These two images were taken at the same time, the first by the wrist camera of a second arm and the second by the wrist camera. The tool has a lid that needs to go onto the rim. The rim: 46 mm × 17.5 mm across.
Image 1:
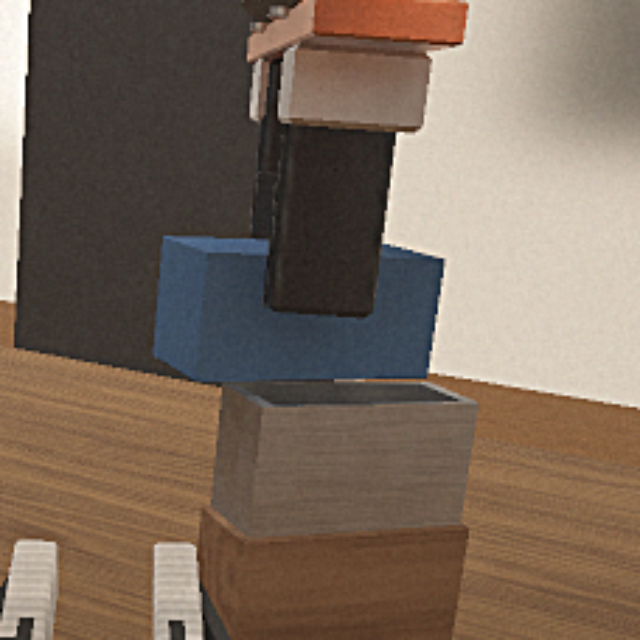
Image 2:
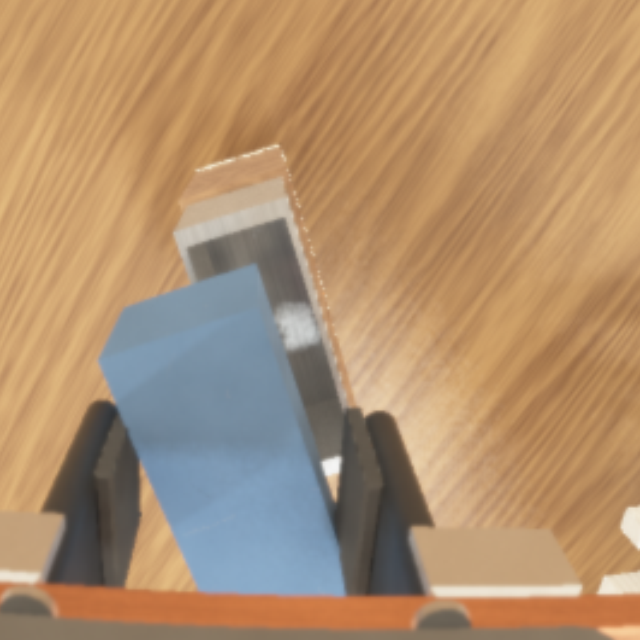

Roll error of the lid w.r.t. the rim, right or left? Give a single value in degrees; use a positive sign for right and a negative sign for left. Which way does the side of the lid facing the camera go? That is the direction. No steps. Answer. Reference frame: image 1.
+0.6
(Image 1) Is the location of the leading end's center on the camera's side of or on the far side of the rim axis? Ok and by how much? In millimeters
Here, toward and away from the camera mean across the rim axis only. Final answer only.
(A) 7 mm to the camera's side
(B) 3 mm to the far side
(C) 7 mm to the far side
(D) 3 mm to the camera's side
B
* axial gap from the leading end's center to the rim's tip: 3 mm
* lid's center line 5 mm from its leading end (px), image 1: [292, 342]
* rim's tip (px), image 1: [350, 393]
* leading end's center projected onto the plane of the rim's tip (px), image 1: [287, 383]
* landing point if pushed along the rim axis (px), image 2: [242, 420]
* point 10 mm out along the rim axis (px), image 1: [357, 341]
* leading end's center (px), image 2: [242, 429]
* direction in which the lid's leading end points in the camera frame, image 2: [-0.06, -0.42, 0.90]
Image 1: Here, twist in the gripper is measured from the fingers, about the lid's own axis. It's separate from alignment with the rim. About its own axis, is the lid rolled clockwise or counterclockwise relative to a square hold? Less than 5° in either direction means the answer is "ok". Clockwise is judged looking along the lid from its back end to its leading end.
counterclockwise
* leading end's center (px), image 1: [289, 367]
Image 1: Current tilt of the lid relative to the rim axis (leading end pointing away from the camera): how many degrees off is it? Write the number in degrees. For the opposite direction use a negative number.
+0.7
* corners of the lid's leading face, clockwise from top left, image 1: [152, 355], [370, 354], [427, 379], [195, 382]
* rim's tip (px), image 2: [274, 354]
